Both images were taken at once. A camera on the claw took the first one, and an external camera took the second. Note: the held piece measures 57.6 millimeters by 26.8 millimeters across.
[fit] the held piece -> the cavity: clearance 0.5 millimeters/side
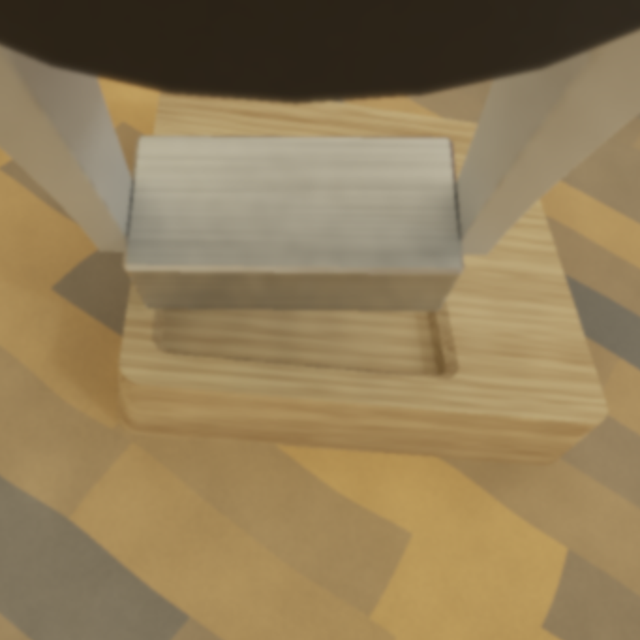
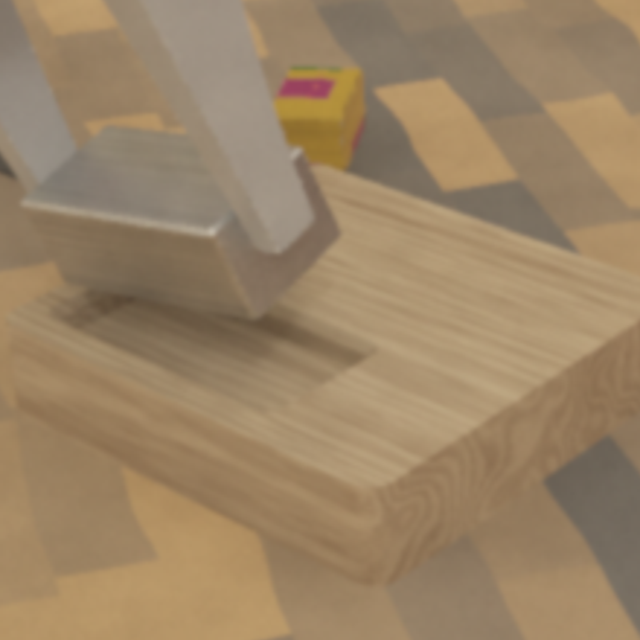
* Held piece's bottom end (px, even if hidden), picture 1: (292, 248)
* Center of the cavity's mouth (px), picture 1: (308, 300)
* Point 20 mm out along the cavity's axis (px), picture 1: (331, 239)
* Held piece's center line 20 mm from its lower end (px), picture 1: (293, 202)
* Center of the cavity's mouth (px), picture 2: (209, 329)
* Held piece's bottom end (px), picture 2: (200, 261)
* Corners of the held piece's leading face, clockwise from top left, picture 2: (68, 284), (150, 208), (341, 237), (256, 321)
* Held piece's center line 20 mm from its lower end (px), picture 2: (157, 178)
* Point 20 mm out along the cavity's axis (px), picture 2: (201, 237)
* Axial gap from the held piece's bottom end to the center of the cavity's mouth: 11.3 mm
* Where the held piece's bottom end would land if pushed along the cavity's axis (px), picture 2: (204, 312)
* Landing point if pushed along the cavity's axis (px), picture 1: (281, 281)
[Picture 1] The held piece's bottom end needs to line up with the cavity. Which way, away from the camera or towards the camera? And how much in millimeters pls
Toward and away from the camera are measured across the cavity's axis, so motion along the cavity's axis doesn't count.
Towards, 2.4 mm
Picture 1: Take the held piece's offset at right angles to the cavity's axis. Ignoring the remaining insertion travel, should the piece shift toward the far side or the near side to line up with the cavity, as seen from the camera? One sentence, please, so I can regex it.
It should shift toward the near side.
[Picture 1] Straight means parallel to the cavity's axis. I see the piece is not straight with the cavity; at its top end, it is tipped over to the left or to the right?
It is tipped to the left.
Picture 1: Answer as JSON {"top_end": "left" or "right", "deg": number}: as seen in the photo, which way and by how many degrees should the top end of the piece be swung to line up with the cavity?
{"top_end": "right", "deg": 6}
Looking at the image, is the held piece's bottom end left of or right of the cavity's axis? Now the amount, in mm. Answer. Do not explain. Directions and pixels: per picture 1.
Left, 6.6 mm
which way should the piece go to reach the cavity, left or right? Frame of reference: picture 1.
right
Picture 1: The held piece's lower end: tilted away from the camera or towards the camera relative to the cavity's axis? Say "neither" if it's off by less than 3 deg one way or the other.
Away
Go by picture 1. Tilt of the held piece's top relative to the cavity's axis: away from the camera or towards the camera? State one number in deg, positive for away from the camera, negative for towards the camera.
-19
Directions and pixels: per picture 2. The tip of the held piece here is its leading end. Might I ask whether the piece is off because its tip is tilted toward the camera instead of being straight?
No
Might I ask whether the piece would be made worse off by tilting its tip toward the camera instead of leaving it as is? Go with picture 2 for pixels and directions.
No
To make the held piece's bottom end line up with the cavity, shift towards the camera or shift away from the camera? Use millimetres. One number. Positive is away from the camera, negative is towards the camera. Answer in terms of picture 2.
-7.0
